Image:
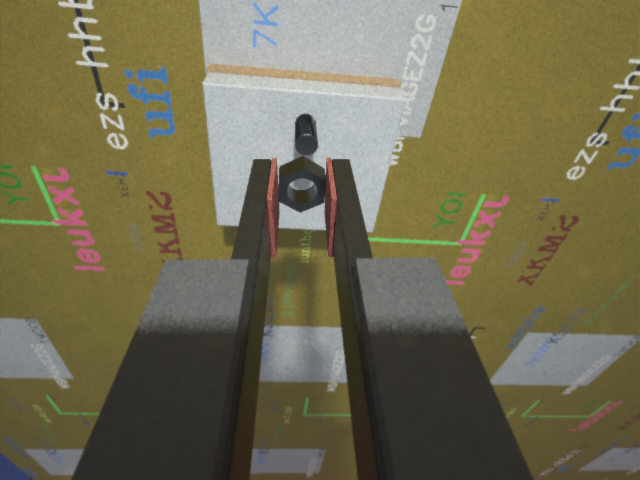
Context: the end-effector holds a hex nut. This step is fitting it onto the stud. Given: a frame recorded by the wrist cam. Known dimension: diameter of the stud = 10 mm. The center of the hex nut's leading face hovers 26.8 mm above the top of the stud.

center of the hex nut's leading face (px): (301, 178)
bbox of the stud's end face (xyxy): [295, 134, 318, 155]
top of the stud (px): (306, 145)
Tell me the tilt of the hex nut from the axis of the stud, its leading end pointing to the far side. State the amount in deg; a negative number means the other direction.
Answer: -2
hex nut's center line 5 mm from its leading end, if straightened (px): (301, 185)
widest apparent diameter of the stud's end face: 23 px
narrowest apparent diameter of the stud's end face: 21 px
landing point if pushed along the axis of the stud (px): (300, 145)
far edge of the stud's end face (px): (306, 155)
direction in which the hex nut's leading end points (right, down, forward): [-0.06, -0.67, 0.74]
